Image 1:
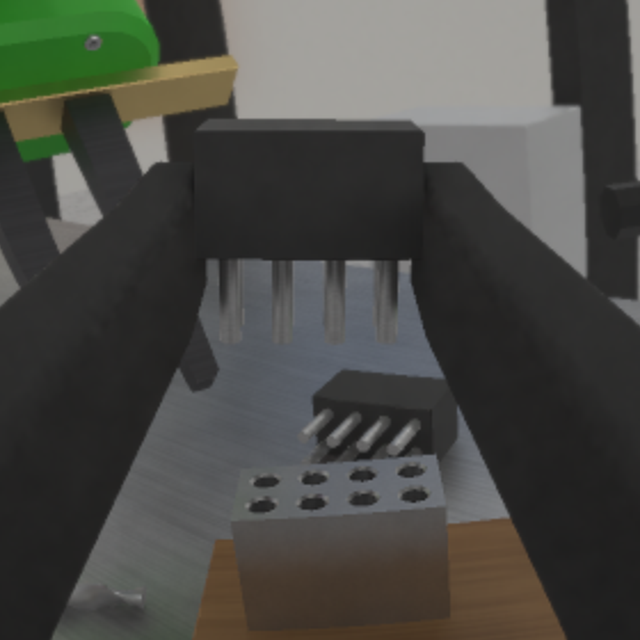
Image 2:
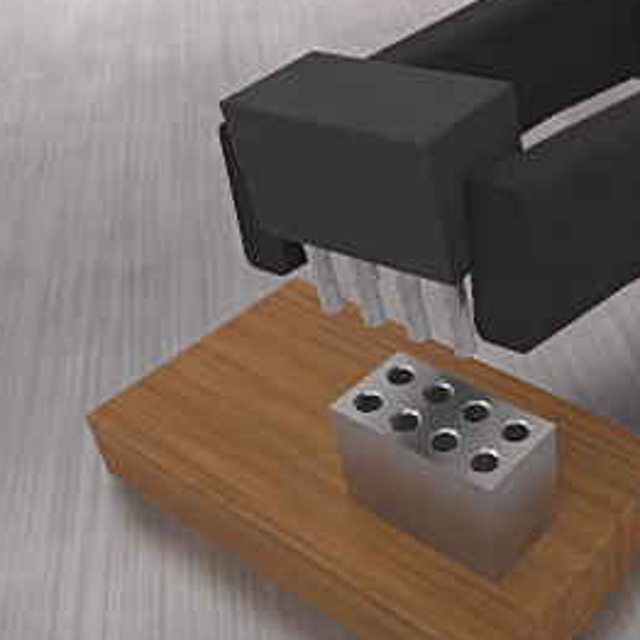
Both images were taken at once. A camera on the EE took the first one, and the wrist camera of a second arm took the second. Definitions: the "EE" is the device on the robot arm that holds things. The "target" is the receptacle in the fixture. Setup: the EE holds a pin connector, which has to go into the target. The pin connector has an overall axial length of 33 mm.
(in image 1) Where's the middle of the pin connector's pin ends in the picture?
(308, 332)
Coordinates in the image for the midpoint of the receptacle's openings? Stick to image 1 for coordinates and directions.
(338, 487)
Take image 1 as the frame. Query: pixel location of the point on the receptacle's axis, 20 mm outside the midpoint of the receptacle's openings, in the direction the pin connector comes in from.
(327, 376)
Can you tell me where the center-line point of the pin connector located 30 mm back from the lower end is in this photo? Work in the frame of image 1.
(309, 144)
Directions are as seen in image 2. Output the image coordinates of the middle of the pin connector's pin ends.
(415, 312)
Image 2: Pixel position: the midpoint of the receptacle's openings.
(440, 415)
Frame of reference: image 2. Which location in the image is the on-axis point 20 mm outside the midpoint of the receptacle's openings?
(429, 317)
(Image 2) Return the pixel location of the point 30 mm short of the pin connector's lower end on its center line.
(367, 114)
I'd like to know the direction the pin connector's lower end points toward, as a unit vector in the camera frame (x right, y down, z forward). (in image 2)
[0.11, 0.78, 0.61]
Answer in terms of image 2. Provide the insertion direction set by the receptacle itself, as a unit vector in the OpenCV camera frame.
[0.01, 0.77, 0.64]
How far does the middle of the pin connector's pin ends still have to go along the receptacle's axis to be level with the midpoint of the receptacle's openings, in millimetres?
25.5 mm
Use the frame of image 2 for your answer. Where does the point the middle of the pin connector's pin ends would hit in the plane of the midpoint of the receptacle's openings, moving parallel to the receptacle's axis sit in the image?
(431, 441)
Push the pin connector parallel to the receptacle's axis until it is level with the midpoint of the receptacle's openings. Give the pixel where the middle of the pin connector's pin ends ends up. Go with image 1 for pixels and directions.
(323, 472)
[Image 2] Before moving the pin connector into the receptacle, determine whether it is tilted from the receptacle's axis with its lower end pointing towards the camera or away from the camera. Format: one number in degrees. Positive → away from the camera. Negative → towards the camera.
-3
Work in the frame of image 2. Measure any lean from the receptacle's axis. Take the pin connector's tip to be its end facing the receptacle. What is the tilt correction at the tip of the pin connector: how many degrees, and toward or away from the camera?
3° away from the camera
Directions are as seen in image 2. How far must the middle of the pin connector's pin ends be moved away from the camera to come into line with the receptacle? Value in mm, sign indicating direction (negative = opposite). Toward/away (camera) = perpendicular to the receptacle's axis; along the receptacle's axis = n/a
5.6
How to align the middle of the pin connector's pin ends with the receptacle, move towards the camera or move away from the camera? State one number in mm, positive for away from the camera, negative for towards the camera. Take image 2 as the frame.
5.6
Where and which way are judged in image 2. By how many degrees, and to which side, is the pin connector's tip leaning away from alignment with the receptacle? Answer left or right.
5 degrees, right
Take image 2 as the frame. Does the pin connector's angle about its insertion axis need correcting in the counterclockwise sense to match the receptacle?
No.
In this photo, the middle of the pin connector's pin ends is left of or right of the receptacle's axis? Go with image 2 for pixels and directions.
Left
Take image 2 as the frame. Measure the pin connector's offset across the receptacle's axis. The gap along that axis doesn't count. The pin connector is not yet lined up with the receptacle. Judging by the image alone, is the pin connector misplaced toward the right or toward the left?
Toward the left
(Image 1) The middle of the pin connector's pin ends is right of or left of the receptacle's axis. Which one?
Left
